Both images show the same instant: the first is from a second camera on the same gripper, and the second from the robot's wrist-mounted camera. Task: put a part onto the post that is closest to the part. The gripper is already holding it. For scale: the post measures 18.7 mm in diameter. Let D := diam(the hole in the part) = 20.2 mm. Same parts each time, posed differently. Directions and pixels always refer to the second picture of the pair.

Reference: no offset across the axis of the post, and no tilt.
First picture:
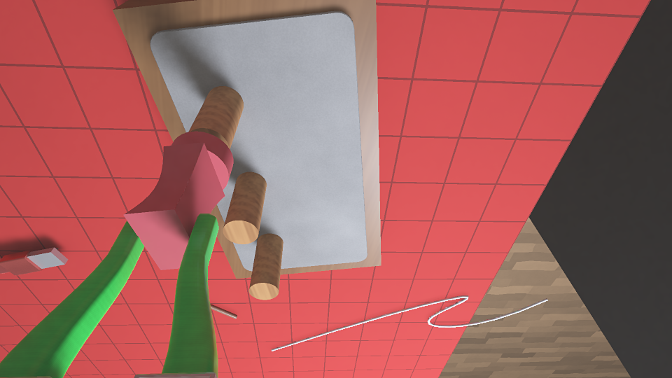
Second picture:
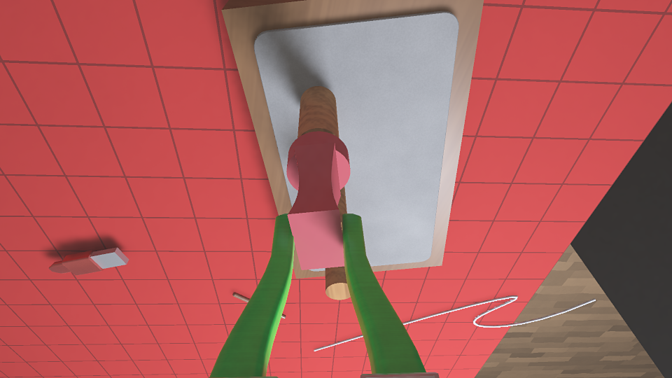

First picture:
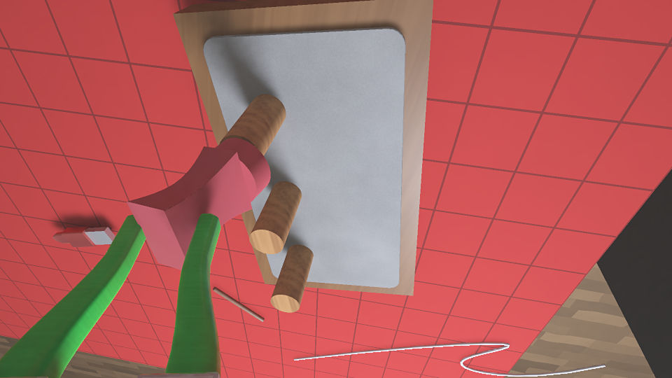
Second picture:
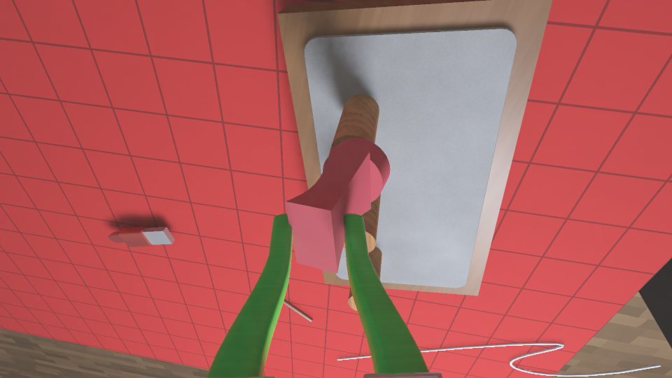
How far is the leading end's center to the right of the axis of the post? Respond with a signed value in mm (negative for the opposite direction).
+4.9

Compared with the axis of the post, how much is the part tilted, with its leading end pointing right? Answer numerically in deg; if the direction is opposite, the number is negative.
+13

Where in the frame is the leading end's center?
[360, 164]

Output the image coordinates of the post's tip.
[351, 153]

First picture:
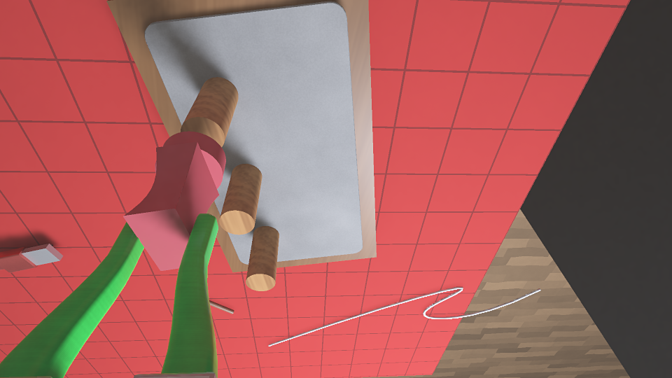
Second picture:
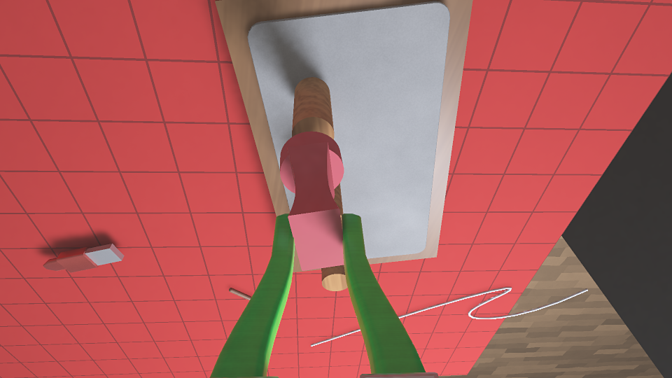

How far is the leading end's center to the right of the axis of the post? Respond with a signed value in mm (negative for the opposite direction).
-1.2

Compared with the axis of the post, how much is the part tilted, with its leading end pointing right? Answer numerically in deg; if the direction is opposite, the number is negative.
-3

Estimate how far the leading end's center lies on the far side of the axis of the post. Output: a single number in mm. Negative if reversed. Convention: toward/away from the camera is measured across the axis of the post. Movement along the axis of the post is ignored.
+2.7

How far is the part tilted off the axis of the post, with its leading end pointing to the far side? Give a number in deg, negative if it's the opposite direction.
0

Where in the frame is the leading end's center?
[310, 157]

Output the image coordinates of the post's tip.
[313, 135]

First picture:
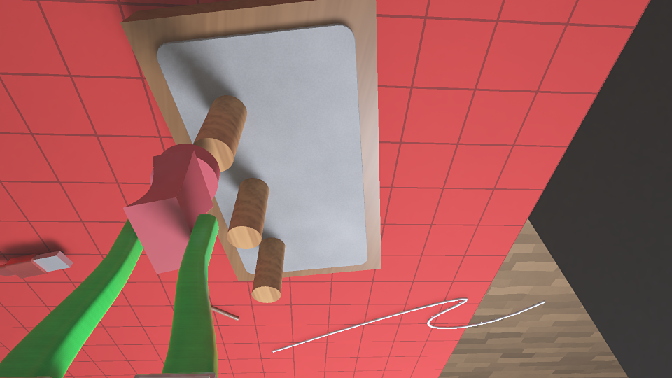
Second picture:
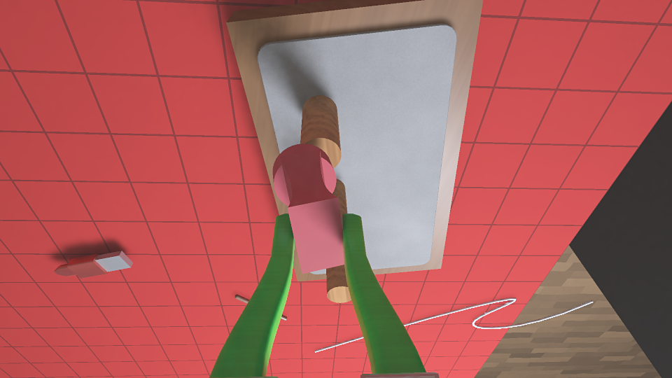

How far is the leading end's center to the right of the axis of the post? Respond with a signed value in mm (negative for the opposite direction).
-7.7

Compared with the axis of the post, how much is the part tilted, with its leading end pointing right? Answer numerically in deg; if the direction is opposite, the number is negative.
-8

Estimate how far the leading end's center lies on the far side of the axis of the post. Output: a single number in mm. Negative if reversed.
+1.1

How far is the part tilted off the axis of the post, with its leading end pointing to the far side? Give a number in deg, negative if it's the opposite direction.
+11

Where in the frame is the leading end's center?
[302, 170]

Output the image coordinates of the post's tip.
[320, 155]

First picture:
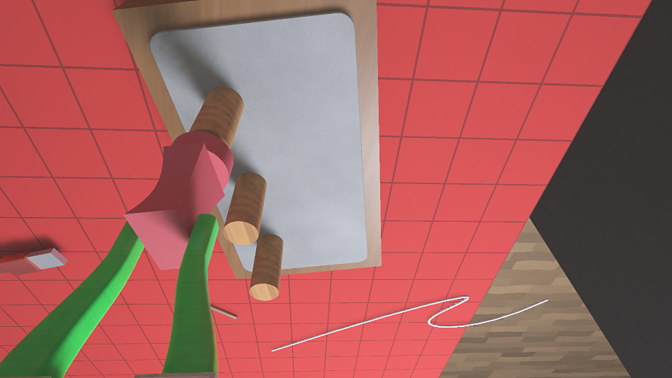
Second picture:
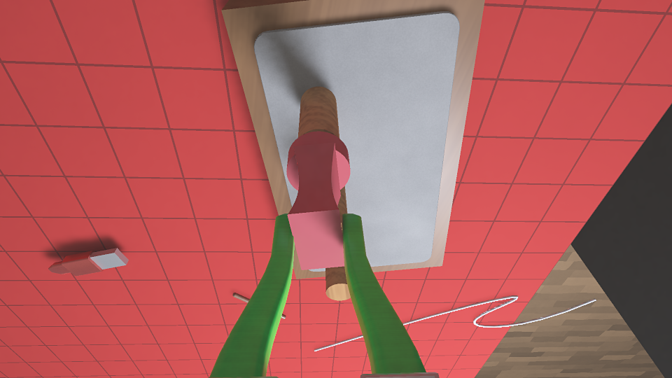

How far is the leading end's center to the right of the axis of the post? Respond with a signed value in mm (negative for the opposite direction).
-0.2

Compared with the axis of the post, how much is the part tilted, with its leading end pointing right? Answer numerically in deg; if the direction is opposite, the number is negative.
0

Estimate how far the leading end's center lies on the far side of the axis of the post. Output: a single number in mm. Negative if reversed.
0.0

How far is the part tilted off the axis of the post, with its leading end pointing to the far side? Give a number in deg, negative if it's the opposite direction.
0

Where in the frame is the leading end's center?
[318, 157]

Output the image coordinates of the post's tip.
[318, 147]
